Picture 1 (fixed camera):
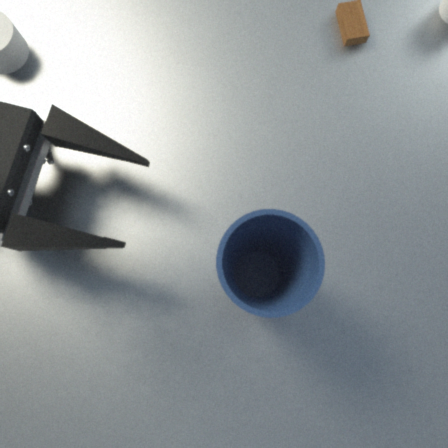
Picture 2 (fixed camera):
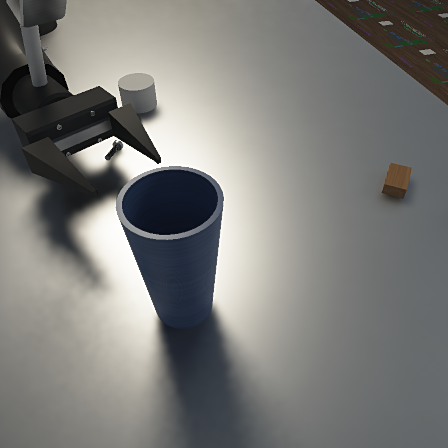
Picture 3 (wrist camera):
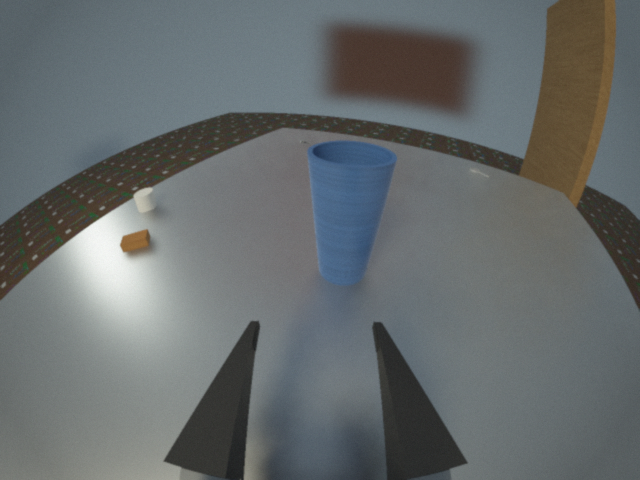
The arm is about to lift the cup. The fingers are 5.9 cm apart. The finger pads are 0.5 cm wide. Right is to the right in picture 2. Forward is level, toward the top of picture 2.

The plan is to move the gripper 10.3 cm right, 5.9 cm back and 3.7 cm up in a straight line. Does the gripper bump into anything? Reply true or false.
true
